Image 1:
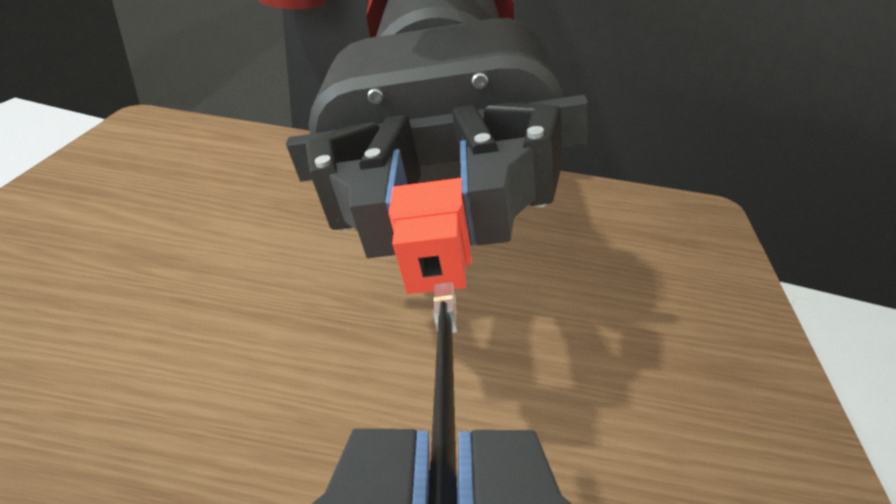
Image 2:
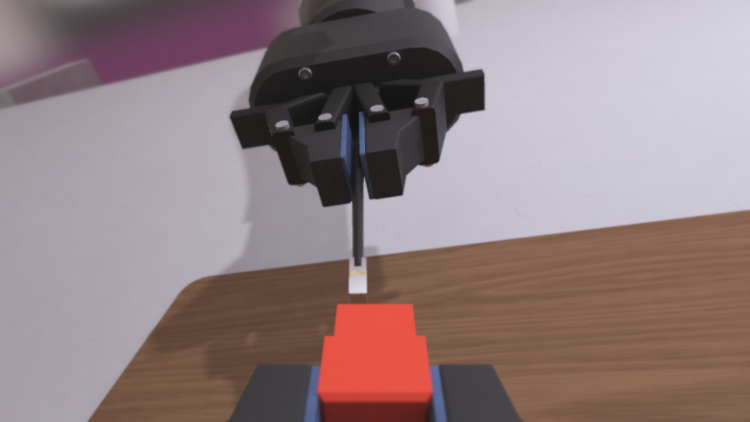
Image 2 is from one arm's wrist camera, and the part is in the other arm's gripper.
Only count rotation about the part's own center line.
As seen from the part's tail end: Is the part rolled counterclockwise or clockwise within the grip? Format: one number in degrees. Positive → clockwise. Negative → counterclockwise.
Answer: -10
